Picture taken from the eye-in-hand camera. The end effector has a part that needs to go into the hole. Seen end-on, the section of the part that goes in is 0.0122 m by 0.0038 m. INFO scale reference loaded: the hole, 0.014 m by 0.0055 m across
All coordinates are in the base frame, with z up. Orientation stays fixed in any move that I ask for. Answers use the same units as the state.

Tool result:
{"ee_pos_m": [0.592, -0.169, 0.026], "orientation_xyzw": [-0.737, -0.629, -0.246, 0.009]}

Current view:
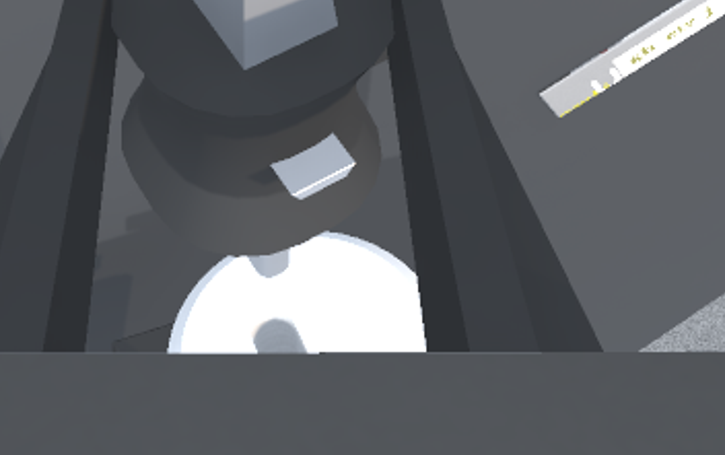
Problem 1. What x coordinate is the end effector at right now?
0.592 m
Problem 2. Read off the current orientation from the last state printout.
[-0.737, -0.629, -0.246, 0.009]
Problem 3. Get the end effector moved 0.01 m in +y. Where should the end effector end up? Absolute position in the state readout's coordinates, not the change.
[0.592, -0.159, 0.026]
